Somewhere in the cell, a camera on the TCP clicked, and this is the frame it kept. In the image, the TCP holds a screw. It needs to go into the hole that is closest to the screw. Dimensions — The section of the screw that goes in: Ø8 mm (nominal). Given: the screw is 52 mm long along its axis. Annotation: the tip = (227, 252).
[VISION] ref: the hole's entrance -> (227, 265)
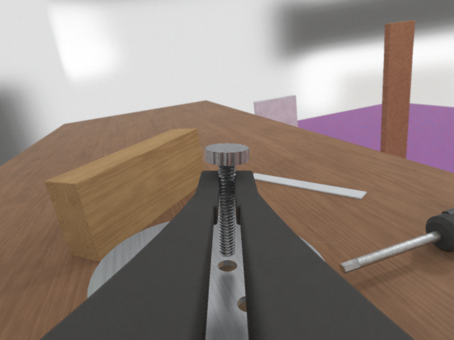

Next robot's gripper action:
It's lined up and straight, so slide it straight in.

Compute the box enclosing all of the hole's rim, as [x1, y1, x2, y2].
[217, 260, 237, 271]

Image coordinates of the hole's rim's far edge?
(227, 260)

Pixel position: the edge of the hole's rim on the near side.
(227, 271)

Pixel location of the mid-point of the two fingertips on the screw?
(226, 178)

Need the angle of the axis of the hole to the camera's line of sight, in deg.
56

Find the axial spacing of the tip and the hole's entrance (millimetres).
6.9

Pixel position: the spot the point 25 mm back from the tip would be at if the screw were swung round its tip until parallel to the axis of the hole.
(226, 204)

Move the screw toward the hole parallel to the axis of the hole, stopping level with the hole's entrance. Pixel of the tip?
(227, 265)

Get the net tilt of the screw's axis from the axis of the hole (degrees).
0
